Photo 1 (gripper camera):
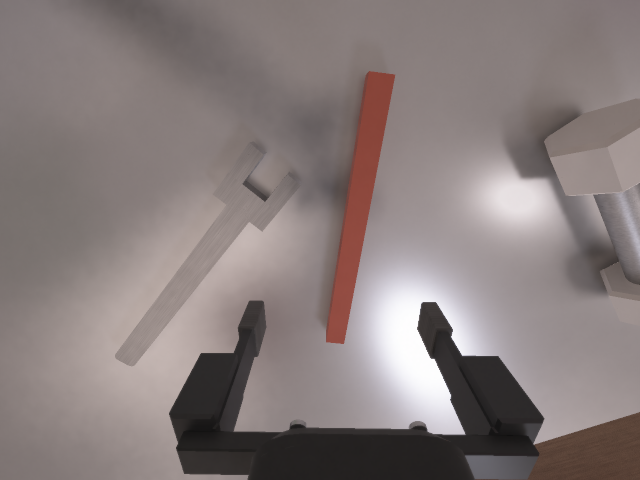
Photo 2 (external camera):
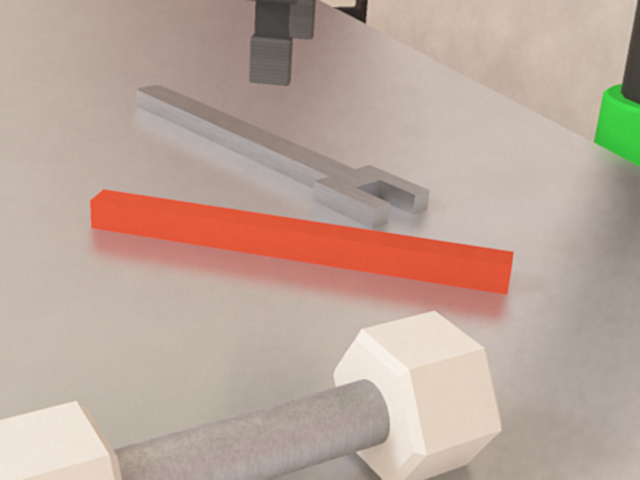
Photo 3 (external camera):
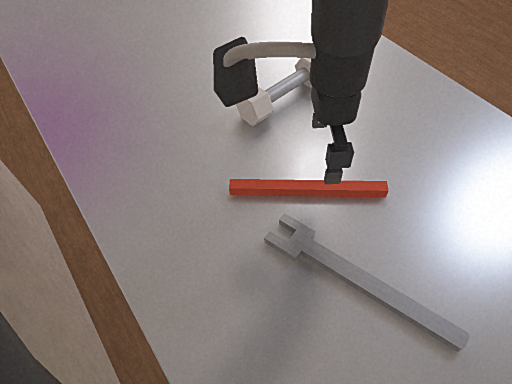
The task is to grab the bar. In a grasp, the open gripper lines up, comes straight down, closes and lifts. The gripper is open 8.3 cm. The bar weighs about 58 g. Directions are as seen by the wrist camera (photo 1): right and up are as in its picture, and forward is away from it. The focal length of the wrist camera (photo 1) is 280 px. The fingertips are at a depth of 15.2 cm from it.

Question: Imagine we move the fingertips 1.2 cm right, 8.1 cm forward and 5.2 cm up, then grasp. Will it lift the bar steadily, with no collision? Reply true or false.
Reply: true

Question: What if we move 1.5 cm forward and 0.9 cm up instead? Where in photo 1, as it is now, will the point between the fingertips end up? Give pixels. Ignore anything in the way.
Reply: [339, 292]

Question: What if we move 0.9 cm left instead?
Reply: [325, 315]

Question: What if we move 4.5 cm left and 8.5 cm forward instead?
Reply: [281, 288]

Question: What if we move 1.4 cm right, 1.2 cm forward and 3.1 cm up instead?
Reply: [363, 256]
